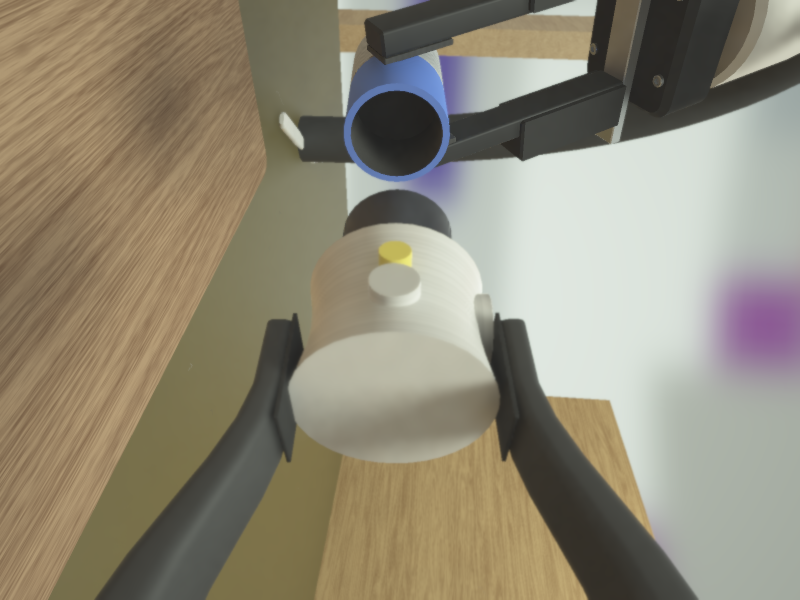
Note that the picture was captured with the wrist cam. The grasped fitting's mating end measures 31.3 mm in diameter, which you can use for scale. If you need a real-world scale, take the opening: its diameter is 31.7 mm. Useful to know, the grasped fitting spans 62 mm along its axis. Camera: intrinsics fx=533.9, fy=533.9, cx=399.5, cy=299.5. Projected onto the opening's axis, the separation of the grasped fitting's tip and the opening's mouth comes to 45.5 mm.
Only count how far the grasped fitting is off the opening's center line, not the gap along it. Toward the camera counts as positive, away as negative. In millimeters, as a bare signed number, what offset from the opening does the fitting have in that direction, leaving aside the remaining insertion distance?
-7.1
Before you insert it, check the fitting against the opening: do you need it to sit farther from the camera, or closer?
Closer
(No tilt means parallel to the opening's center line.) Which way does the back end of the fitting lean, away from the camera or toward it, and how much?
Toward the camera, 3 degrees.
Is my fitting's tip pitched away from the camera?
Yes.
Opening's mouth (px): (396, 136)
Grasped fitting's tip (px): (397, 233)
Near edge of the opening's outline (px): (396, 90)
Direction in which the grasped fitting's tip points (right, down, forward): [0.01, -0.67, 0.74]
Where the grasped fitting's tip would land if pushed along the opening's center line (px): (397, 154)
